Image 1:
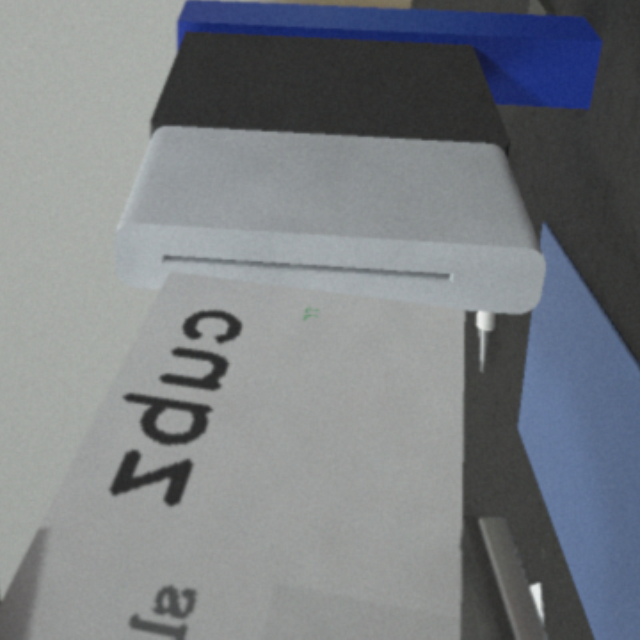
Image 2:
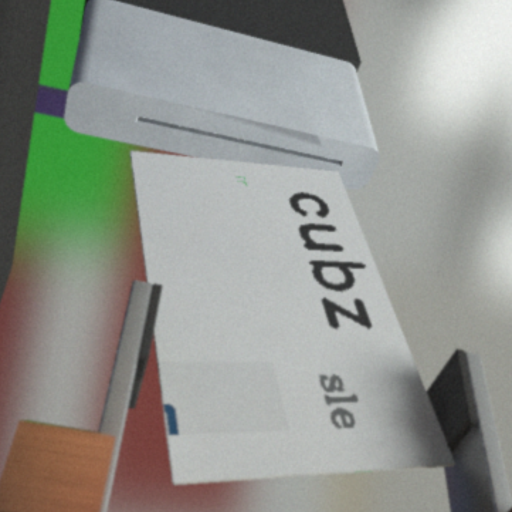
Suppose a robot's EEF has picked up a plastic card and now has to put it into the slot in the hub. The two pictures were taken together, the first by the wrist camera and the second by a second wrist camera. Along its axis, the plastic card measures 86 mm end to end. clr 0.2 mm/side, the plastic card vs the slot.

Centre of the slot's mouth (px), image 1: [305, 268]
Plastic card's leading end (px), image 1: [312, 290]
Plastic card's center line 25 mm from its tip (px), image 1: [288, 381]
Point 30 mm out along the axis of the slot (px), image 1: [302, 373]
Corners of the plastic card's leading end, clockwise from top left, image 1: [177, 271], [456, 307], [456, 311], [177, 275]
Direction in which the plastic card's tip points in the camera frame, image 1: [0.23, -0.40, 0.89]
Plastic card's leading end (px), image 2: [239, 162]
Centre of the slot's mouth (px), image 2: [243, 142]
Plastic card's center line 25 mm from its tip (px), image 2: [258, 232]
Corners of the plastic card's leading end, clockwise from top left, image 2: [136, 150], [333, 170], [332, 173], [136, 153]
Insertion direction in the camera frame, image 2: [-0.10, -0.72, 0.69]
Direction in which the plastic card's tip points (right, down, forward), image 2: [-0.23, -0.73, 0.64]
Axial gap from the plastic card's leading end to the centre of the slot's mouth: 8.0 mm
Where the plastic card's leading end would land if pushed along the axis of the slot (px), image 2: [238, 143]
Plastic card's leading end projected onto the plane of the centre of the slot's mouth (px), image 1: [312, 266]
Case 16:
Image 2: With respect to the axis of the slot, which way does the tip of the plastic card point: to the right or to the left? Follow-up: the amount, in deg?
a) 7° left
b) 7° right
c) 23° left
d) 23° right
a
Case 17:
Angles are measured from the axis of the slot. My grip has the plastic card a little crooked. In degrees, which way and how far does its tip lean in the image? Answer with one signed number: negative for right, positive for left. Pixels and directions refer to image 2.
7°
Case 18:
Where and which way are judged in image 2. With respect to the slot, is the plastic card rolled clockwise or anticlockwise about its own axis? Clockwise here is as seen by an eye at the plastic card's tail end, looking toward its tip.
Anticlockwise
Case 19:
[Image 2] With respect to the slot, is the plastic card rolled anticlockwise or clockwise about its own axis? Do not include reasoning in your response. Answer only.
Anticlockwise
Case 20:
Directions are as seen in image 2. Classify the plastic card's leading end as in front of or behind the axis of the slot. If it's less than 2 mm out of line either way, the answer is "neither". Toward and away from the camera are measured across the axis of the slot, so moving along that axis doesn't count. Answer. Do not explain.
neither
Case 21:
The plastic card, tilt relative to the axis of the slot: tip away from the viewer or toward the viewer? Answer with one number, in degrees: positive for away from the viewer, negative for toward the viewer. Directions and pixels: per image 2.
-2
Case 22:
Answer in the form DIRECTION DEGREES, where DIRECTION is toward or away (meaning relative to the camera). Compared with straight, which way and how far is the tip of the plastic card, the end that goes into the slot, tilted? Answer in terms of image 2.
toward 2
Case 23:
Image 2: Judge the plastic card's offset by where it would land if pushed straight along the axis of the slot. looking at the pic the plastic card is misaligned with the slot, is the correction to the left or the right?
to the right
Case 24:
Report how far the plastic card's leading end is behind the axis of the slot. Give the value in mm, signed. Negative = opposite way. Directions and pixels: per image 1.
-0.6
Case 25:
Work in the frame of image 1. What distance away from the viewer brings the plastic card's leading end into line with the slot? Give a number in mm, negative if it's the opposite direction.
0.6
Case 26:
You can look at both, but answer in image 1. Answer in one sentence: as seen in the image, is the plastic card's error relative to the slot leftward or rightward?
Its error is rightward.
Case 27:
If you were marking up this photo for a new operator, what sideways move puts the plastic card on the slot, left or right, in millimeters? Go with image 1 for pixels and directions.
Left, 1.3 mm
